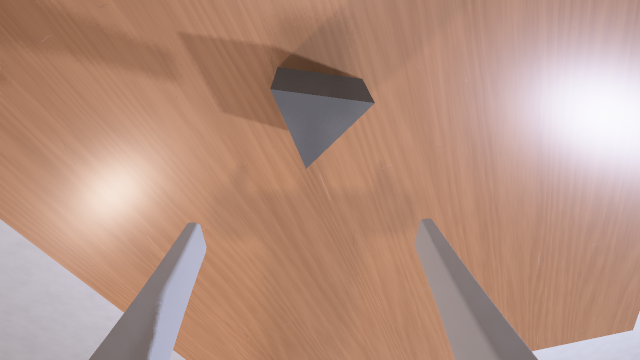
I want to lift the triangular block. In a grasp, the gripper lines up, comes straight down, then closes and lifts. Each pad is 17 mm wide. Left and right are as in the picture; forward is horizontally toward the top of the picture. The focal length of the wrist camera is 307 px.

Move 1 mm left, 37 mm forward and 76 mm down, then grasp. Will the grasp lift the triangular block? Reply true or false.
true

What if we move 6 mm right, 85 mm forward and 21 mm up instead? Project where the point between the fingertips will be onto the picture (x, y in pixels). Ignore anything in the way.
(331, 12)

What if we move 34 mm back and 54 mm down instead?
(311, 213)

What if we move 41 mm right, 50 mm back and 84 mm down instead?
(366, 201)

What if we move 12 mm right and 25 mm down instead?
(336, 197)

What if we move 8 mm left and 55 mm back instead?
(297, 310)

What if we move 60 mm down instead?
(310, 161)

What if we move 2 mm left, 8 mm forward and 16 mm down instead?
(305, 196)

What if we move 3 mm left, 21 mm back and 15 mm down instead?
(306, 242)
